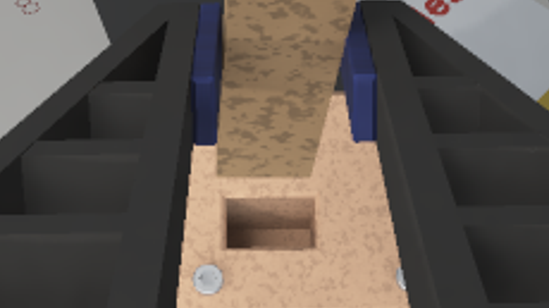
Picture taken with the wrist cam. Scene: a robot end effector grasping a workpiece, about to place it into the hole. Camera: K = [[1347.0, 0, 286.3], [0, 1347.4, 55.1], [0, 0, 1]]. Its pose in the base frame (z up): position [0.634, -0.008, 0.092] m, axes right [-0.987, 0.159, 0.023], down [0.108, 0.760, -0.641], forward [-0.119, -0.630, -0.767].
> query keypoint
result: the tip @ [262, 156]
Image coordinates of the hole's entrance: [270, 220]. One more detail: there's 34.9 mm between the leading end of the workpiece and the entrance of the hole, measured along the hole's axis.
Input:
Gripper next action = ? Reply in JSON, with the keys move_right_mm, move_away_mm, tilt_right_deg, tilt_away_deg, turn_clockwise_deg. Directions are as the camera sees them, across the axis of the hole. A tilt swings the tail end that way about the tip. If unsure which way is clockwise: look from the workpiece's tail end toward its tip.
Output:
{"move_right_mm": 1.6, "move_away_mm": 2.3, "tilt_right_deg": -2, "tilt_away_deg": 0, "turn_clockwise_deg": 0}

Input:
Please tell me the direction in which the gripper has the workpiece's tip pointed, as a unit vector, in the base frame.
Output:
[0.01, -0.27, -0.96]

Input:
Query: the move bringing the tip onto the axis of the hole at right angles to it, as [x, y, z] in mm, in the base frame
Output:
[-2.0, -1.9, 0.6]

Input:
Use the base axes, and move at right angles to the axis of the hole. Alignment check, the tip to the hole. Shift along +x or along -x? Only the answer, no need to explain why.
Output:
-x

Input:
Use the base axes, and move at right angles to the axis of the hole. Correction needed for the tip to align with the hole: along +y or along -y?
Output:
-y

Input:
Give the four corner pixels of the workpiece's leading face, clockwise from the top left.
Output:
[219, 136], [305, 137], [306, 176], [219, 175]

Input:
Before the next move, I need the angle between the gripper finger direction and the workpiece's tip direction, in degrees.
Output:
44.0°

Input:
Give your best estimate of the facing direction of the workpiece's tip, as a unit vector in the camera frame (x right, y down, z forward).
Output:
[-0.07, 0.41, 0.91]

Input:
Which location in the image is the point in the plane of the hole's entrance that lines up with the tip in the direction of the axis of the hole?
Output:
[259, 234]
